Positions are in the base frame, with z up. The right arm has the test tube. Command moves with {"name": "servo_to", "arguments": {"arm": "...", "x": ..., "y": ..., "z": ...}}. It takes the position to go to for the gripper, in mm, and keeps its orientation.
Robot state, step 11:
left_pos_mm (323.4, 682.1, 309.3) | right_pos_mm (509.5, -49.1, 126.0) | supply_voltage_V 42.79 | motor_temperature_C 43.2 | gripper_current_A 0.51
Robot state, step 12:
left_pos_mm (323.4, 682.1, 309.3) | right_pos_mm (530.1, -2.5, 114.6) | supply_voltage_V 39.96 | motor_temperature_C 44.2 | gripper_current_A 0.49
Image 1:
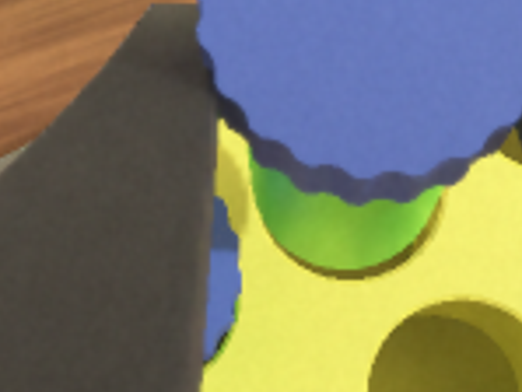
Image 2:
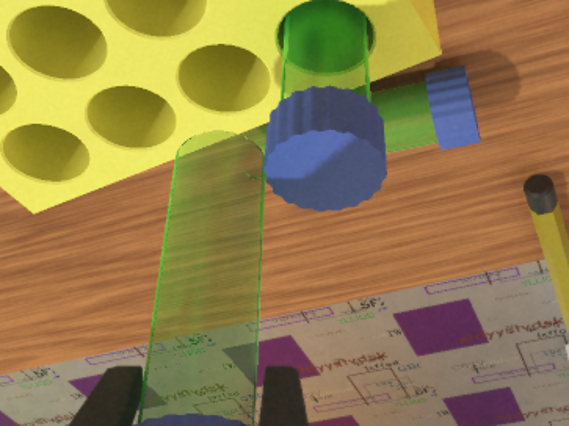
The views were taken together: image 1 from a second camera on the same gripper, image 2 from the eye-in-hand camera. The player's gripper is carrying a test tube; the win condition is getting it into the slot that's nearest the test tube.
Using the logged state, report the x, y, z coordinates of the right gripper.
(530.1, -2.5, 114.6)
